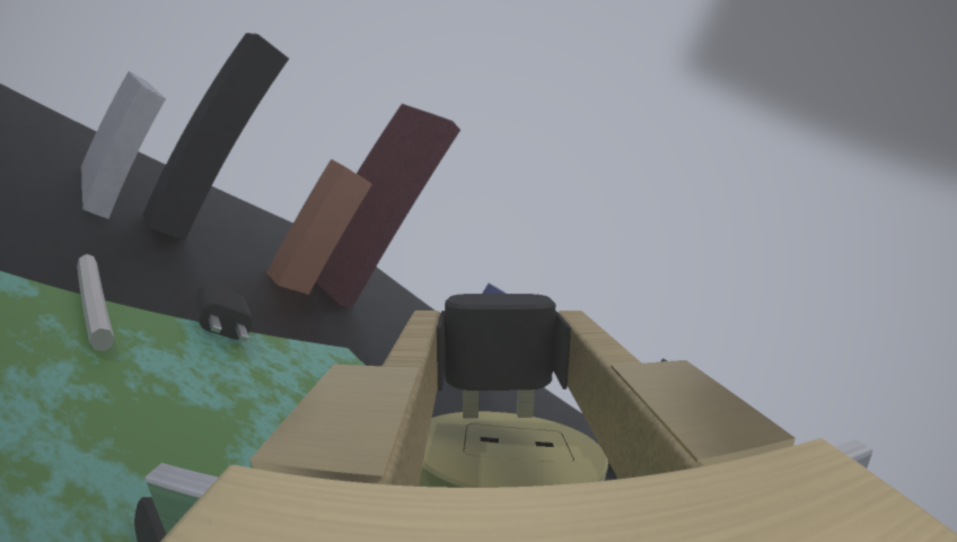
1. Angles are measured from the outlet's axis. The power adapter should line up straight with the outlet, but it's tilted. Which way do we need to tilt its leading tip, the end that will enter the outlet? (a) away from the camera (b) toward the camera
b
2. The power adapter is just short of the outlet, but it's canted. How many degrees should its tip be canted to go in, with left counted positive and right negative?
+5°
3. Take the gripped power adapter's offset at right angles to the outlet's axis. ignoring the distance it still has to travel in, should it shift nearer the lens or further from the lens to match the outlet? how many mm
nearer the lens, 6.2 mm
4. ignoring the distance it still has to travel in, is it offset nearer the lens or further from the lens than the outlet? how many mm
further from the lens, 6.2 mm
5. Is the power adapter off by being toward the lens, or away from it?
Away from the lens, 6.2 mm.
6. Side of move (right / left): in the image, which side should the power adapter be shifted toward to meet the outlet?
Right
